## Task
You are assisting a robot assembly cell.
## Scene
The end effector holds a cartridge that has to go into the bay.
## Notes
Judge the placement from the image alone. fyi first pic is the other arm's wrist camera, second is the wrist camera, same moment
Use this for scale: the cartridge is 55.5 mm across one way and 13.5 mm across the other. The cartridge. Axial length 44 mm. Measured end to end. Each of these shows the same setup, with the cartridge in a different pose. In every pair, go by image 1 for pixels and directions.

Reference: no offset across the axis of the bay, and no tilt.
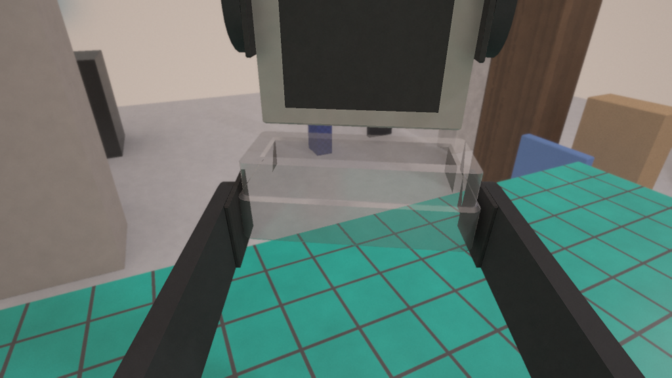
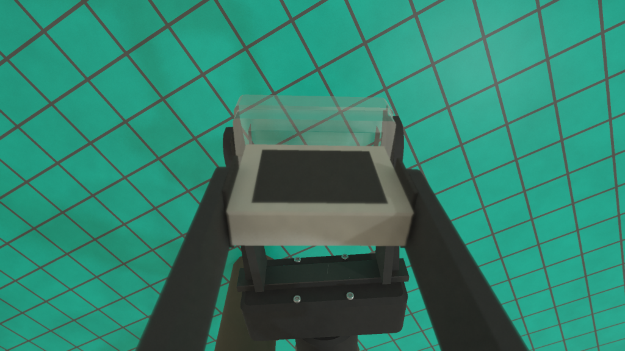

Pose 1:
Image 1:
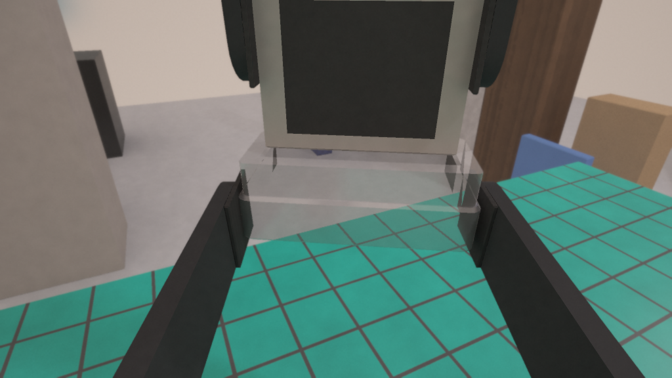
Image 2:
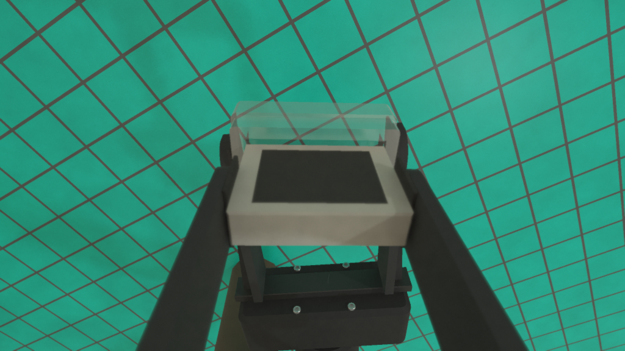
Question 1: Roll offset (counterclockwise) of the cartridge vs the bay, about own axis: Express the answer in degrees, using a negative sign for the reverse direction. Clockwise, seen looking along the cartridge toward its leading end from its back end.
0.0

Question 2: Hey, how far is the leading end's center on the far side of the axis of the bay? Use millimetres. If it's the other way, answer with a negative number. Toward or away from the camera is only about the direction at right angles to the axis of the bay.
0
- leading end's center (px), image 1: (359, 143)
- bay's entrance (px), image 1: (359, 149)
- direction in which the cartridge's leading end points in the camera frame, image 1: [-0.01, 0.87, 0.48]

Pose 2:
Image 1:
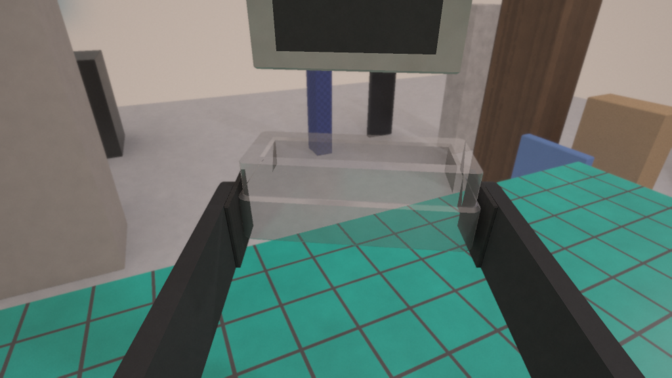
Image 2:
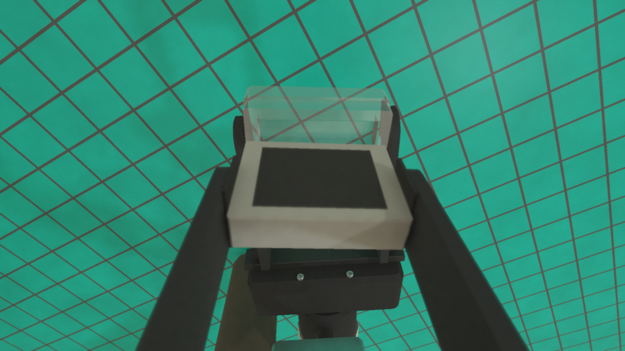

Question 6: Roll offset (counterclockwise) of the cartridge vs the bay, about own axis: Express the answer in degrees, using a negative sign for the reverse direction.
-0.9

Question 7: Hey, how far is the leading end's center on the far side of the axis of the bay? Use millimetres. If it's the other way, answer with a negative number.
3
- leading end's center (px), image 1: (355, 66)
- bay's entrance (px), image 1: (359, 149)
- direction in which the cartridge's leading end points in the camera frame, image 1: [0.00, 0.86, 0.52]

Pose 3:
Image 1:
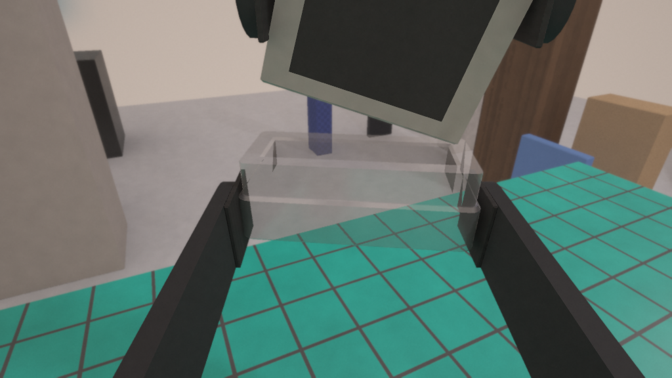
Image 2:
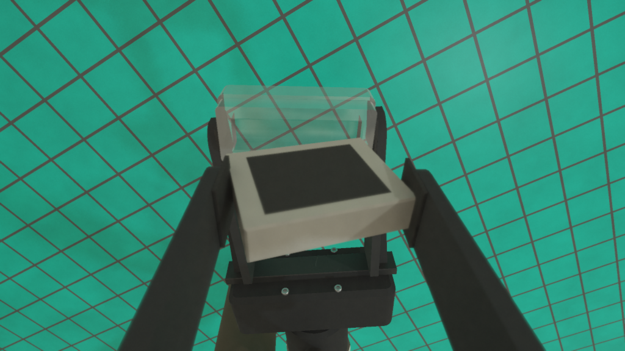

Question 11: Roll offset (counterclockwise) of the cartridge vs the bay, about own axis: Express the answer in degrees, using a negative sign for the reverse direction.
0.0

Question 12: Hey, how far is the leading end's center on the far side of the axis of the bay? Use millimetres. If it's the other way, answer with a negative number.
-3
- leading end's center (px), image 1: (361, 106)
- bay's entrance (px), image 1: (359, 149)
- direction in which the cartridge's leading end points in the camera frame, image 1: [-0.29, 0.81, 0.51]

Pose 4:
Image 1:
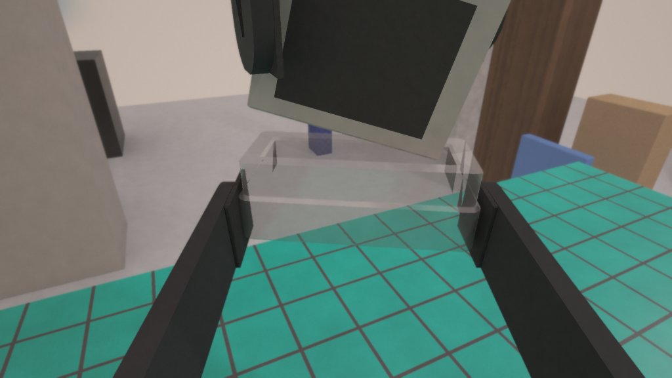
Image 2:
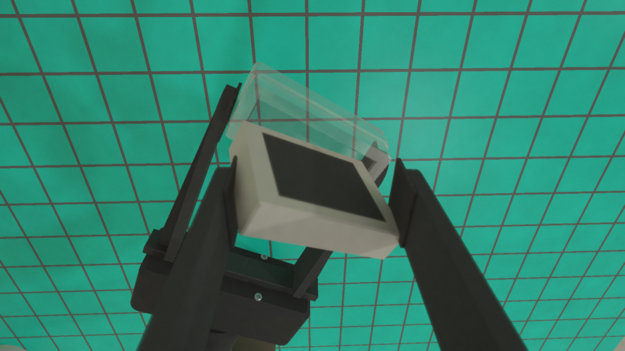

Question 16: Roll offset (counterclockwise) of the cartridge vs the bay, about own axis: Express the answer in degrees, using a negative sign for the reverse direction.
1.3

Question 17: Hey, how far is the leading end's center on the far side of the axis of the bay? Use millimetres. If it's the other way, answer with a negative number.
-2
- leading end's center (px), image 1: (345, 127)
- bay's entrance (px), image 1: (359, 149)
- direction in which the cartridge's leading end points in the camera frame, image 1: [-0.26, 0.83, 0.49]

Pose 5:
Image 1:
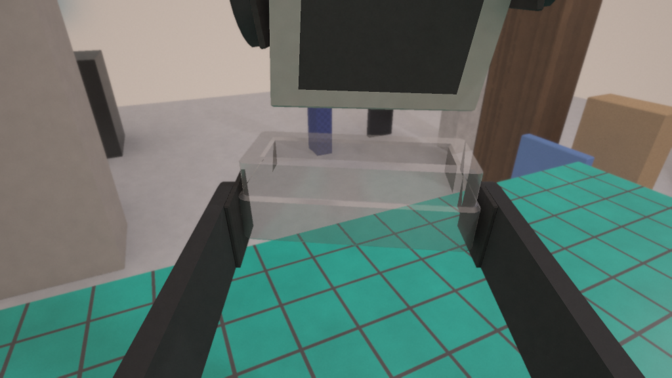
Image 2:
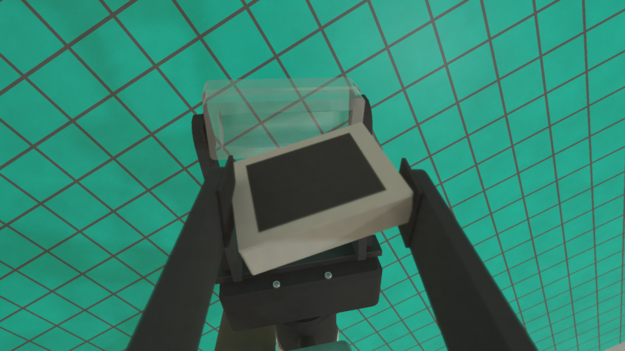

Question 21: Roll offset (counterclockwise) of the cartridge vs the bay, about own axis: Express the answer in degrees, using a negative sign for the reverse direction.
14.3

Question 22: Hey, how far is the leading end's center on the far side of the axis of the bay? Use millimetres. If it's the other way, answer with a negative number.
-4
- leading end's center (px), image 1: (371, 100)
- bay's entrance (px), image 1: (359, 149)
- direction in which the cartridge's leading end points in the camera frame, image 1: [-0.09, 0.81, 0.58]
